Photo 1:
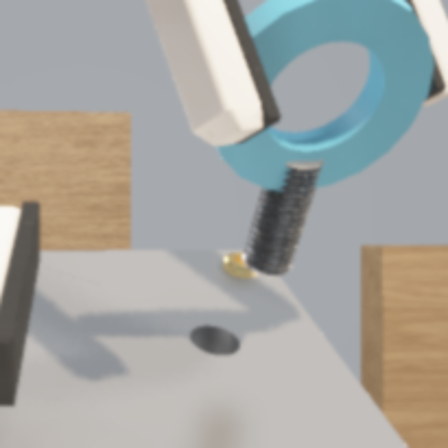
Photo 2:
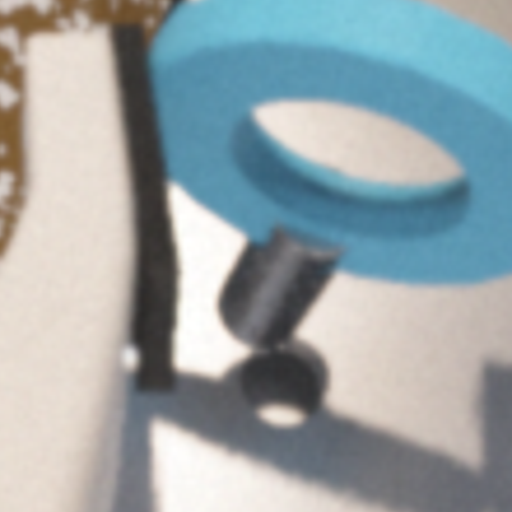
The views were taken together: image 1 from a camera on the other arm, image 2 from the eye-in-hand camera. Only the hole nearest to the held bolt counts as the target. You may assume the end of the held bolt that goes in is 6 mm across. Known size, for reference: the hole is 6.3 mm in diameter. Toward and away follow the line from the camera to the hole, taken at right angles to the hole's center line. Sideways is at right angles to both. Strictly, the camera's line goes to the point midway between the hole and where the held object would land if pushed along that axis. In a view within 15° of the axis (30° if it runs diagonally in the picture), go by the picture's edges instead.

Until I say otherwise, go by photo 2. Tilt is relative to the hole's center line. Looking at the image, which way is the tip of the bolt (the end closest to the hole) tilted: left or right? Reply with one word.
left

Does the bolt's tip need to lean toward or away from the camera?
It needs to lean away from the camera.

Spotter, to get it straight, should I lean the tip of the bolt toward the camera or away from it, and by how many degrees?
Away from the camera, 8°

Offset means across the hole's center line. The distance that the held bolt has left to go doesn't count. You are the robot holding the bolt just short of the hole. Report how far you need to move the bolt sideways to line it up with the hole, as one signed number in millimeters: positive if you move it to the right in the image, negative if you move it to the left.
+4 mm
